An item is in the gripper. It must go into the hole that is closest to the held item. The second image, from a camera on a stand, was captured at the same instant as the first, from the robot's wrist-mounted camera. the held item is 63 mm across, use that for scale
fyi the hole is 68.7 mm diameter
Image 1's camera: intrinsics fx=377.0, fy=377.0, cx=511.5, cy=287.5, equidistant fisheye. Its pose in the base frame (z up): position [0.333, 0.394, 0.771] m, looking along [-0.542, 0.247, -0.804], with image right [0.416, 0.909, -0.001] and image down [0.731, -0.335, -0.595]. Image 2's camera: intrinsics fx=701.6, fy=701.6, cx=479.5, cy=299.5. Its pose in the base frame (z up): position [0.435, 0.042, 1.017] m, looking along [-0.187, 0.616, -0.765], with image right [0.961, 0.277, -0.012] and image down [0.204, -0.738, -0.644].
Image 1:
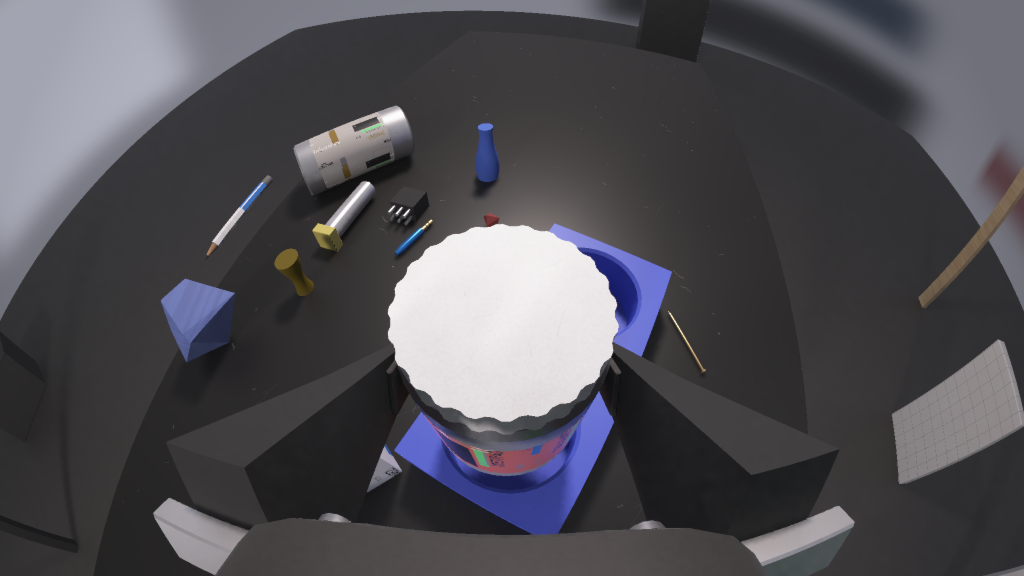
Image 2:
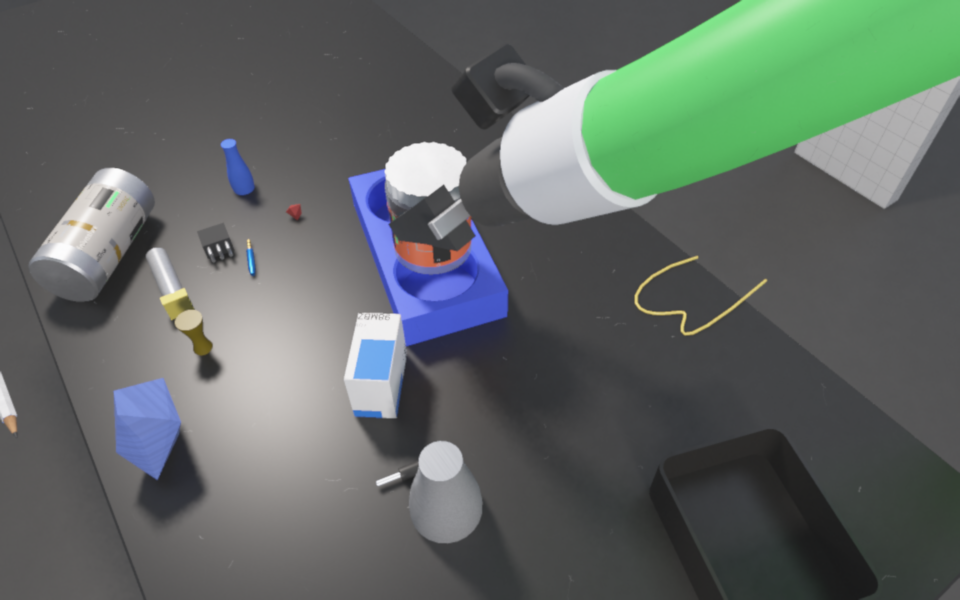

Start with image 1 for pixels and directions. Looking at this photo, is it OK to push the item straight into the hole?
Yes. It's lined up and straight, so slide it straight in.
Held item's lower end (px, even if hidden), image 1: (506, 407)
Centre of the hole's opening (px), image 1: (510, 423)
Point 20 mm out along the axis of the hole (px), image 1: (510, 411)
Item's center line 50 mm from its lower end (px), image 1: (504, 359)
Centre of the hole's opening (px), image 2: (436, 268)
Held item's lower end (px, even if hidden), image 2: (433, 247)
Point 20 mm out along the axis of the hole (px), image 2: (434, 251)
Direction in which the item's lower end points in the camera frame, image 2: [0.01, 0.64, 0.77]
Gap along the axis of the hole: 26.4 mm
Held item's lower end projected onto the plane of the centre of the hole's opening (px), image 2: (435, 269)
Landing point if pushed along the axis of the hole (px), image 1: (507, 423)
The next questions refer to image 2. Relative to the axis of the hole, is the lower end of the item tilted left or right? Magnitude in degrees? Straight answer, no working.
0°
